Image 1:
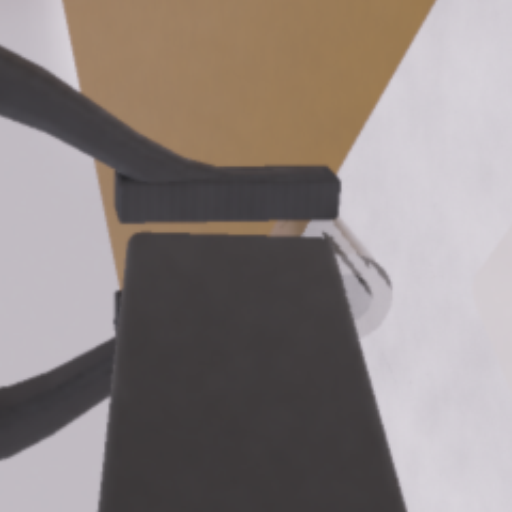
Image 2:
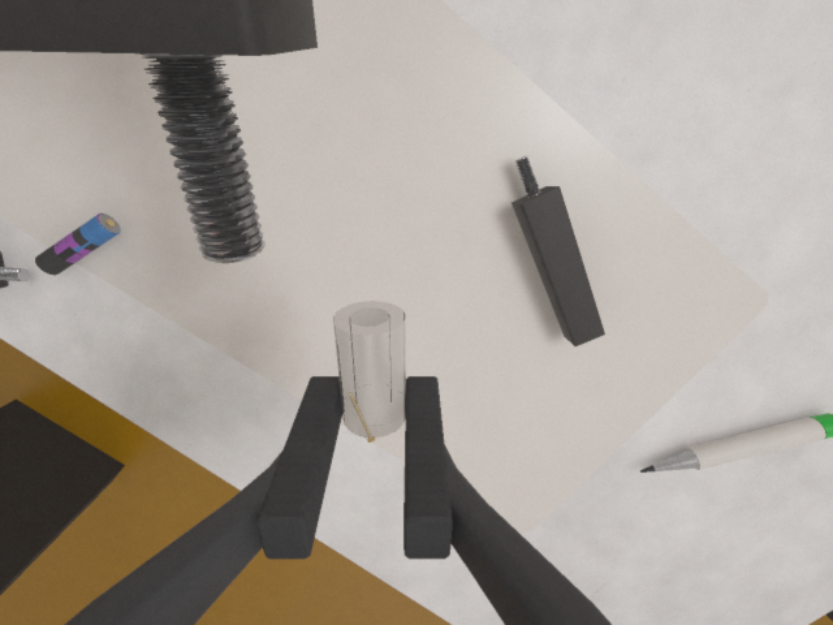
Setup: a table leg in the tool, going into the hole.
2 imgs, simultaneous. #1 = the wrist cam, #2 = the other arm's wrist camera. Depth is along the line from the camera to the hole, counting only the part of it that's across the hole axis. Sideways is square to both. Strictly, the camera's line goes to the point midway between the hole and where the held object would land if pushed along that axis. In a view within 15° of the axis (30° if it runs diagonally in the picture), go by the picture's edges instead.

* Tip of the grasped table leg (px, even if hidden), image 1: [221, 262]
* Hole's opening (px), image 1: [345, 299]
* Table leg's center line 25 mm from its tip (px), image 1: [226, 339]
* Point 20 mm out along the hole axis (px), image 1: [381, 350]
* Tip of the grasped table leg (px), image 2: [234, 250]
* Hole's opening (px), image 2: [369, 316]
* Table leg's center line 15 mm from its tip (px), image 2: [202, 125]
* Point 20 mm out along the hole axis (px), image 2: [364, 221]
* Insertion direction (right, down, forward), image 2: [0.00, 0.89, 0.47]
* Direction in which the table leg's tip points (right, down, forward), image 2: [-0.02, 0.82, 0.57]
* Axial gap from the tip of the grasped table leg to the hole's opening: 23 mm
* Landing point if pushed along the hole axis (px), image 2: [263, 388]
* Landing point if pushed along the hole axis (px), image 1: [199, 213]

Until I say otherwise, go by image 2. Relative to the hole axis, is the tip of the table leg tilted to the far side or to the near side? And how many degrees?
7 degrees to the far side

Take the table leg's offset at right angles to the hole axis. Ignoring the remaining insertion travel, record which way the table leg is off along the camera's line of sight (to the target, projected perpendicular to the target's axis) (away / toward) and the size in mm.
Toward, 20 mm

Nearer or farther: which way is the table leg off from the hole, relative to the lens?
Nearer

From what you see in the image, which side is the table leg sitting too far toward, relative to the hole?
The left

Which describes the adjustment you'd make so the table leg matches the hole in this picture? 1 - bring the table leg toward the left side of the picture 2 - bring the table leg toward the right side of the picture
2
